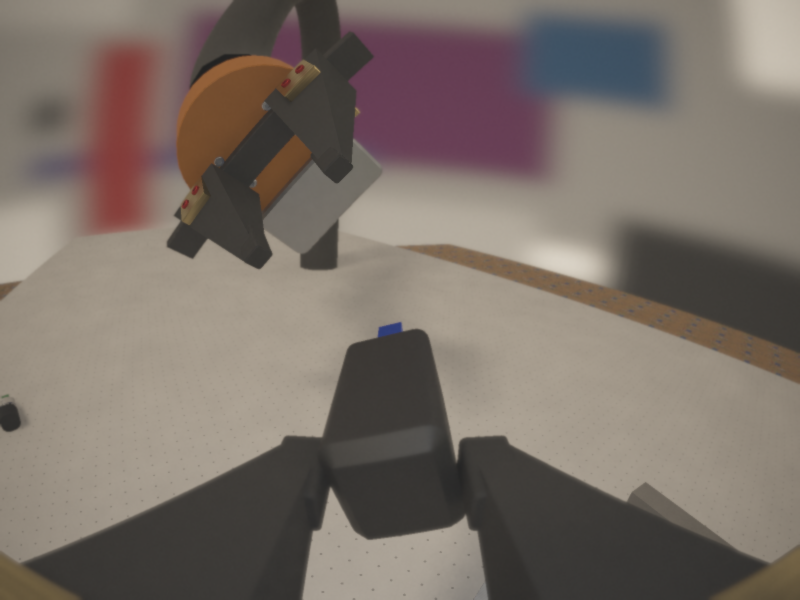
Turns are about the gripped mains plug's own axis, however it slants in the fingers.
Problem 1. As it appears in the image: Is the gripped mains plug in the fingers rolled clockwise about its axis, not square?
no

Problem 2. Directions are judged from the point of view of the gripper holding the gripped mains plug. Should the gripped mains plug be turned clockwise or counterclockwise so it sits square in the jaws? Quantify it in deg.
clockwise, 14°

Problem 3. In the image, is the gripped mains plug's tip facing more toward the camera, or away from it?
away
